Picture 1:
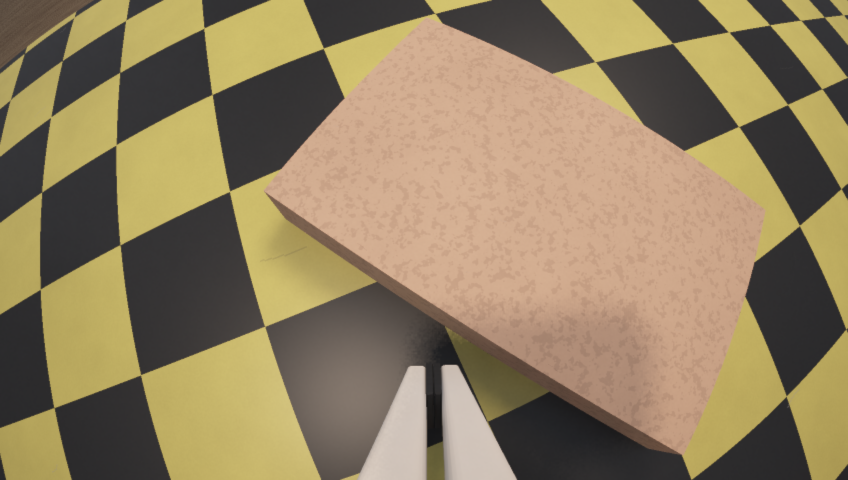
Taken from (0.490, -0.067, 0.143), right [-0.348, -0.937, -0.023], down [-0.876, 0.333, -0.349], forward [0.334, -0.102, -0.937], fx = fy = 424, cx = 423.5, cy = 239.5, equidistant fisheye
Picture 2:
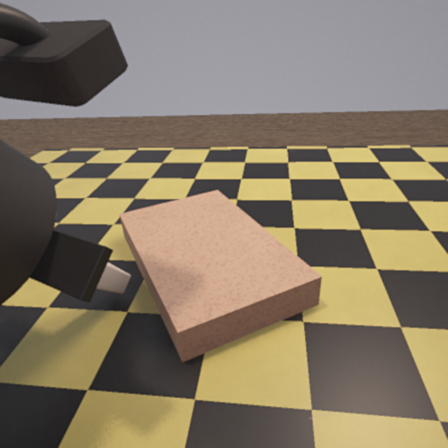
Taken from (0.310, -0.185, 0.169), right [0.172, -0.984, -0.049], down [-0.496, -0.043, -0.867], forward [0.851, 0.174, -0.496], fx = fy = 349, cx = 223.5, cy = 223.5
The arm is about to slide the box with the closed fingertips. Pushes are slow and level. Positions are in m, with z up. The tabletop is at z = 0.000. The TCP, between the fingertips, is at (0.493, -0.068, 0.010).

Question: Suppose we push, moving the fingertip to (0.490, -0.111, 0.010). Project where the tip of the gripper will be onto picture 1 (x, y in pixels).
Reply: (560, 339)

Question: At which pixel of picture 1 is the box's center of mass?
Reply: (540, 211)

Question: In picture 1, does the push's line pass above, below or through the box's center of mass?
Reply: Below it

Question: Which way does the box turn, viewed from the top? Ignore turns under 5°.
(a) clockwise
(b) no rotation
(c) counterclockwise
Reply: c

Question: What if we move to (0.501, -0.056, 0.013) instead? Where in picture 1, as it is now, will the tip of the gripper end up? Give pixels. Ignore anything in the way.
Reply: (386, 368)
